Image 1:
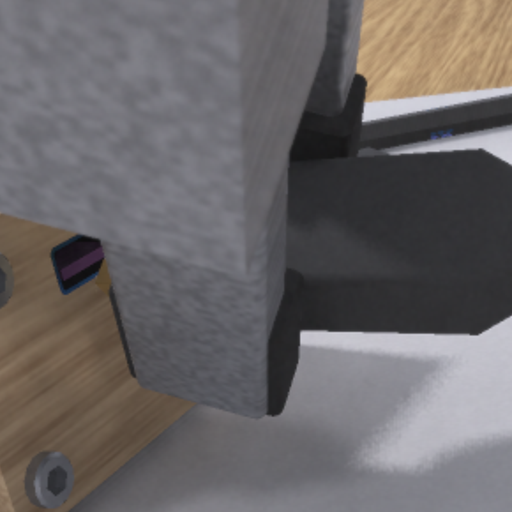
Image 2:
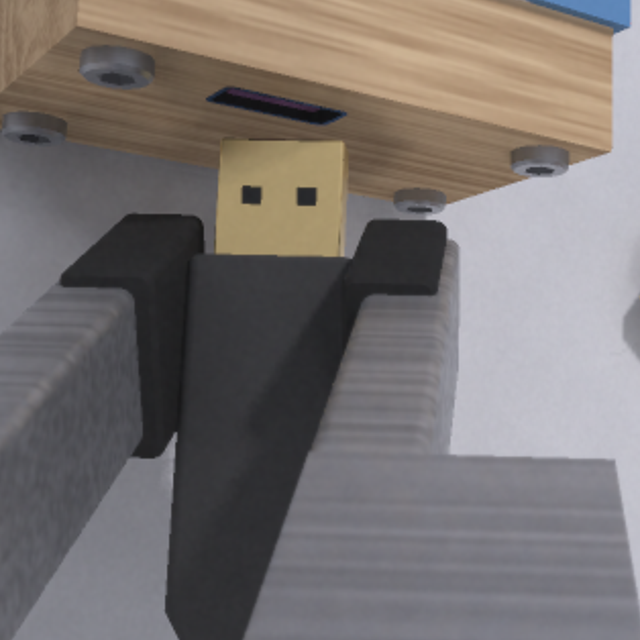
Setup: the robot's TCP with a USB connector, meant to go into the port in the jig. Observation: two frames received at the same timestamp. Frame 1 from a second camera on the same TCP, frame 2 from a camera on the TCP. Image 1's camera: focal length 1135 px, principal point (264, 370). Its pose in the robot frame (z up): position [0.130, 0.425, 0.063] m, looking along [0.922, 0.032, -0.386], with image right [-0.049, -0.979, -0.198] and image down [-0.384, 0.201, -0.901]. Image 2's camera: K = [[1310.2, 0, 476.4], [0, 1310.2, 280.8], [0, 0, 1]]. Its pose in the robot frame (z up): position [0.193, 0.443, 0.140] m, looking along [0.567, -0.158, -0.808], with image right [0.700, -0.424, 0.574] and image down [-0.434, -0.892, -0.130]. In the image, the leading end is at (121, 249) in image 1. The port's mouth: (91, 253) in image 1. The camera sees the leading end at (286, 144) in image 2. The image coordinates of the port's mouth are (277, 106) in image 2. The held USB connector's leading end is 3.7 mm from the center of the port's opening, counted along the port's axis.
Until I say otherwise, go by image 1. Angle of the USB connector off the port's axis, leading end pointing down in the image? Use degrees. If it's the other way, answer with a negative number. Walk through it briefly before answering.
Leading end at (121, 249)
30 mm back along its center line: (348, 245)
If it were straight, that would be at (348, 245)
The difference has a component of 0.4 px up in the image
At about 9.77 px/mm, that's 0.4 / 9.77 = 0.0 mm
Its rear end leans asin(0.0 / 30) = 0° that way
Final answer: 0
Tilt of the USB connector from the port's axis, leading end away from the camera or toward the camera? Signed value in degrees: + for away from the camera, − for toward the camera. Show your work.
Leading end at (121, 249)
30 mm back along its center line: (348, 245)
If it were straight, that would be at (348, 245)
The difference has a component of 0.1 px toward the camera
At about 4.57 px/mm, that's 0.1 / 4.57 = 0.0 mm
Its rear end leans asin(0.0 / 30) = 0° that way
Final answer: 0
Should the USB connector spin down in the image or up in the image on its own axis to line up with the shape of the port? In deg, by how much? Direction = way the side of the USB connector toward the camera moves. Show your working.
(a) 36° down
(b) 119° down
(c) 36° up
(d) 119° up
Across its leading end, its midline runs from (103, 293) to (137, 207)
Matched to the port, that would run from (89, 268) to (150, 232)
So it's rolled about 36° down in the image
Final answer: c
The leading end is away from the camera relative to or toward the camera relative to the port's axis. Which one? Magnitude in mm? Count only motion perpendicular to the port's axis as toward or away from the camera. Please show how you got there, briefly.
Image 1: leading end at (121, 249), port at (91, 253)
Image 2: leading end at (286, 144), port at (277, 106)
Let g be the gap along the axis, d the offset away from image 1's camera, and s the offset downward in image 1
s ≈ -0.3 mm
In image 1 it looks 3.5 mm out along the axis: 0.76 g + 0.65 d = 3.5
In image 2 it looks 1.0 mm across the axis (right is positive): 0.7 d - 0.71 s = 1.0
Solving: g = 3.6 mm, d = 1.1 mm
Final answer: Away, 1.1 mm
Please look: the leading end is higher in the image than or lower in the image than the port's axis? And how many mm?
Higher, 0.3 mm
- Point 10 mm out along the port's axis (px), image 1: (158, 252)
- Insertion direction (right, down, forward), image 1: [-0.85, -0.04, 0.53]
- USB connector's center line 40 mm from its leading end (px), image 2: (263, 561)
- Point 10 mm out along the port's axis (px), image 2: (272, 205)
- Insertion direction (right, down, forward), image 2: [0.03, -0.98, 0.18]
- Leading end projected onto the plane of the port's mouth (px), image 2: (287, 109)
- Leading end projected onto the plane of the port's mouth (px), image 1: (97, 250)
